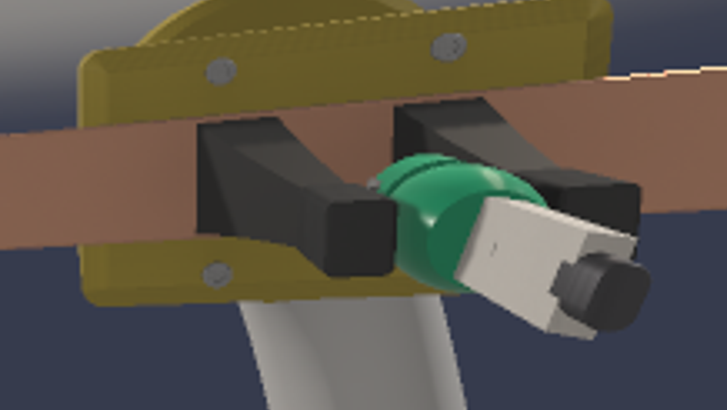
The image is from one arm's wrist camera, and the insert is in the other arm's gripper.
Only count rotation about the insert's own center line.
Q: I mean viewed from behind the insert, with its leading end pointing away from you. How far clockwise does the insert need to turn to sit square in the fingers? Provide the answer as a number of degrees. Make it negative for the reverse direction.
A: 15.2
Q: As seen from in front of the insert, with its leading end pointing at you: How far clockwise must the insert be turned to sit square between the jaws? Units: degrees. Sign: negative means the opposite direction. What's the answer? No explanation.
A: -15.2
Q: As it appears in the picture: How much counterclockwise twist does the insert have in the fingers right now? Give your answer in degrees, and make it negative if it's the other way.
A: -15.2
